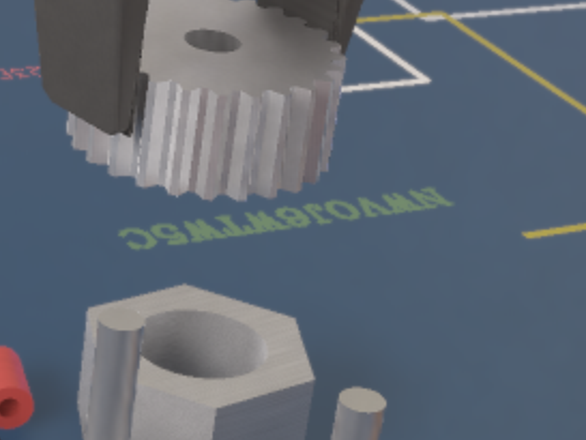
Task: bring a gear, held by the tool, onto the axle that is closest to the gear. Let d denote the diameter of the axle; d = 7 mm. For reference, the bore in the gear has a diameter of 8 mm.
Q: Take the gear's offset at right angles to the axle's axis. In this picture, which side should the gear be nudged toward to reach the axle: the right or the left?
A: It should be nudged toward the left.
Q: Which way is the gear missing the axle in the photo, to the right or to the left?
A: It's missing it to the right.
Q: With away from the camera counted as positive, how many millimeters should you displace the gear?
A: 6.1 mm
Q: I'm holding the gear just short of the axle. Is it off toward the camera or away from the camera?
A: It's off toward the camera.
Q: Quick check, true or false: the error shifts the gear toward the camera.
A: True
